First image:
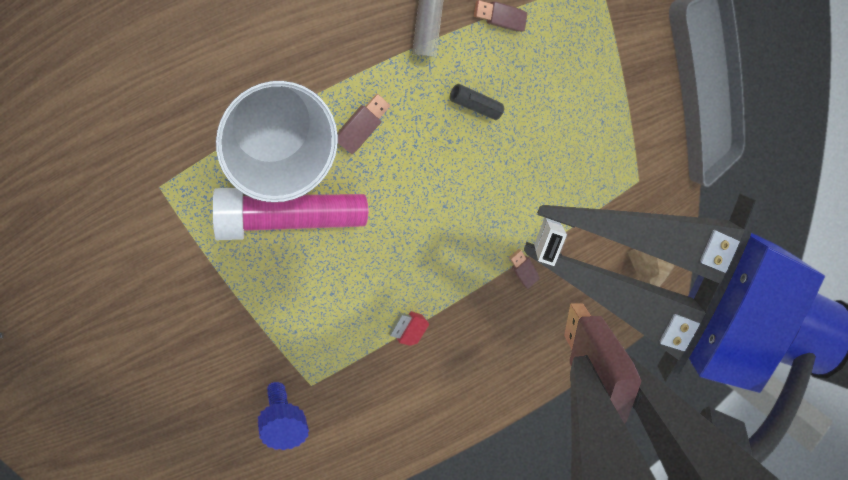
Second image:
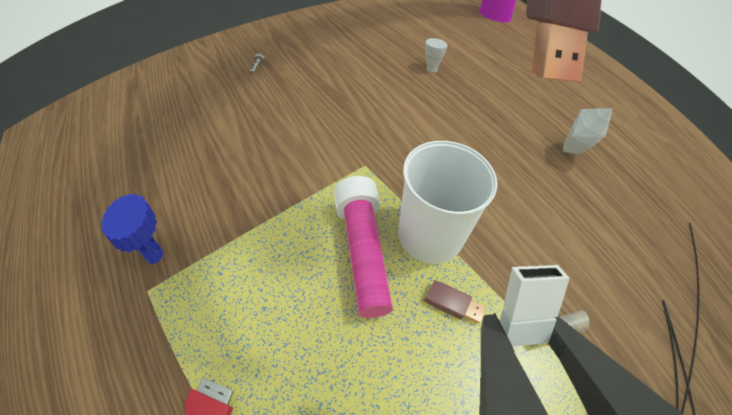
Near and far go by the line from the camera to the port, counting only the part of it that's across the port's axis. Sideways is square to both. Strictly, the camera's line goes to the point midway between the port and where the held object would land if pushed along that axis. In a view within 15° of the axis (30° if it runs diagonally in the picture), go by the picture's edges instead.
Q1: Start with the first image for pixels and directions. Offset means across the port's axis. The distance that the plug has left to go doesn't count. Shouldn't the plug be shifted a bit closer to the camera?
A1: Yes
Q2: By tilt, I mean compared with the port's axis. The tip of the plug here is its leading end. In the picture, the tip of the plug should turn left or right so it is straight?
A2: right
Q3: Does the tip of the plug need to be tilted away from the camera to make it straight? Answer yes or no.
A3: yes
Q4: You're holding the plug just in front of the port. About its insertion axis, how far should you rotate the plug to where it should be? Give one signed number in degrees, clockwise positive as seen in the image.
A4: +15°
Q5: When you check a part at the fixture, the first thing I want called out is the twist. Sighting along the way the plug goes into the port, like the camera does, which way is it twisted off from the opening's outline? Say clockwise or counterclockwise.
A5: counterclockwise
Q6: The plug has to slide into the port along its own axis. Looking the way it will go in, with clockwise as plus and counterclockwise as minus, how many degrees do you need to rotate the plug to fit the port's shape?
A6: +15°
